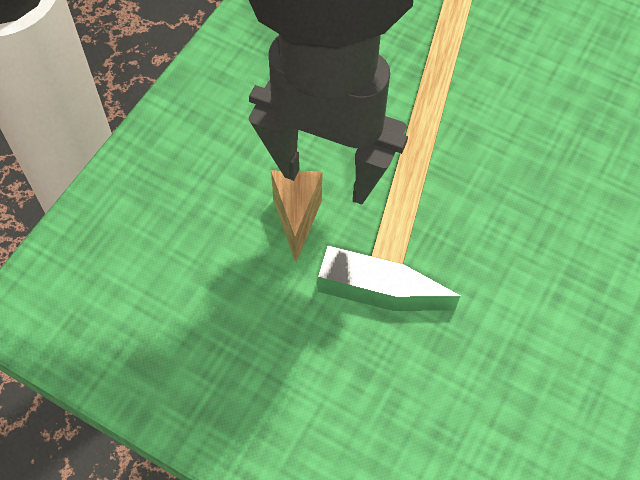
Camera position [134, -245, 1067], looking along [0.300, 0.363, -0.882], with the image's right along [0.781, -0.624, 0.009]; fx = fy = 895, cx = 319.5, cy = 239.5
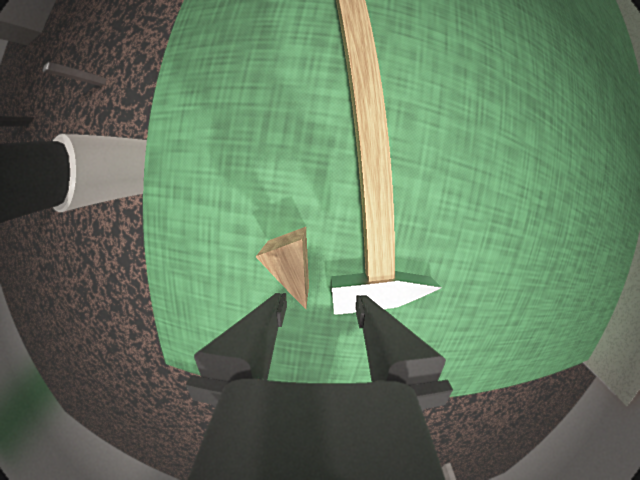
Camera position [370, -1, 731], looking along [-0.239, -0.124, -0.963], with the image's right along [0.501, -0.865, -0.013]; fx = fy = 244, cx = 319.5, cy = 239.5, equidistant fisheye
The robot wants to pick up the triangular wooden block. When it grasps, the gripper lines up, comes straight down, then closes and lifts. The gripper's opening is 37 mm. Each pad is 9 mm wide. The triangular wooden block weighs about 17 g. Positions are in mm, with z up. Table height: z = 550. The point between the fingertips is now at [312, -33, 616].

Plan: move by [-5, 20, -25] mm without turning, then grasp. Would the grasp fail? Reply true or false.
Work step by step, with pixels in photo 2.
Open fingertips: [261, 271] and [319, 273]
Their height above the table: 41 mm
Way in: clear.
Between the pads: nothing. They close 4 mm short of it.
Answer: true
